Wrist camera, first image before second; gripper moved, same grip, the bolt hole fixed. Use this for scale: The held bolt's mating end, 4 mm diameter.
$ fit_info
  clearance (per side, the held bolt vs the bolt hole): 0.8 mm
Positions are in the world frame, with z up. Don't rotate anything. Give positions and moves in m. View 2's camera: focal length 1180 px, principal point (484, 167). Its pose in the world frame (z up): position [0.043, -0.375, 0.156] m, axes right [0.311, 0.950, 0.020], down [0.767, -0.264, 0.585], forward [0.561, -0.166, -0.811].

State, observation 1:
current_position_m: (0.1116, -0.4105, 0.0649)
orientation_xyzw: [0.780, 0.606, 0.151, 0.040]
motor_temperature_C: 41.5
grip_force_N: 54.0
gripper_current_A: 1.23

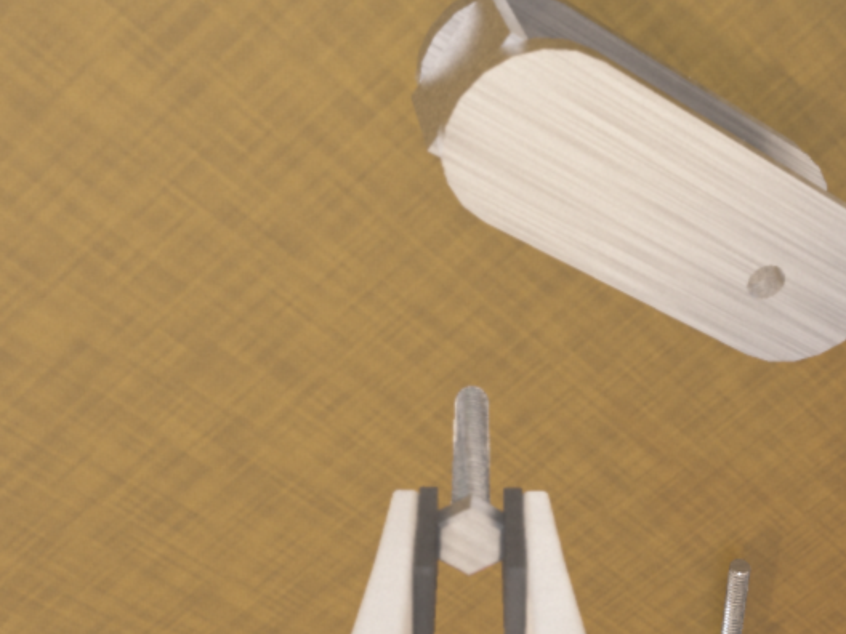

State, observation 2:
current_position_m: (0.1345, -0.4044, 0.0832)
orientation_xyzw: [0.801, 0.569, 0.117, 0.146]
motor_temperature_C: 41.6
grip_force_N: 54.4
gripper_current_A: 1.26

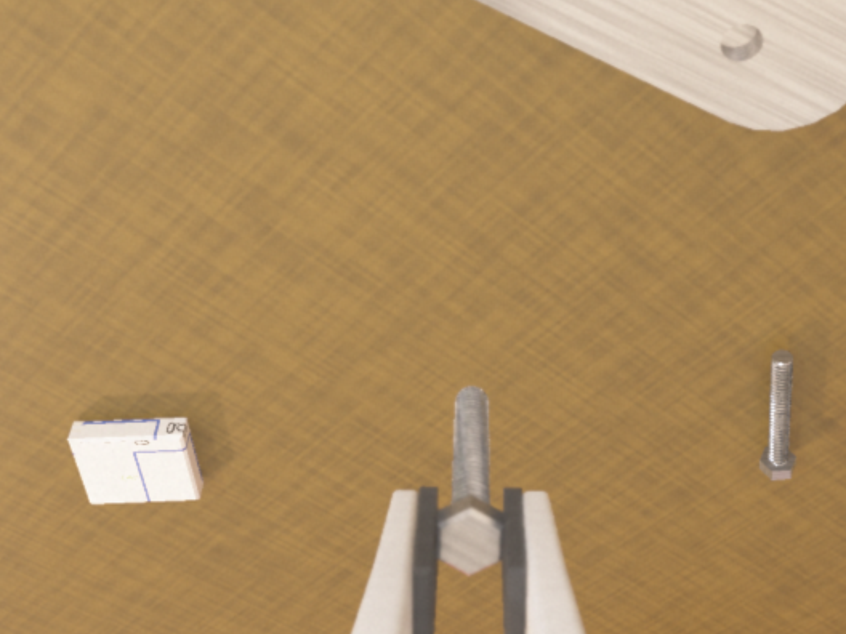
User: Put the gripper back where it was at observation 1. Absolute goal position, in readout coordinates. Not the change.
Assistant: (0.1116, -0.4105, 0.0649)
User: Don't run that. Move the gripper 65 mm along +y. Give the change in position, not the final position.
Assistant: (0.0000, 0.0650, 0.0000)
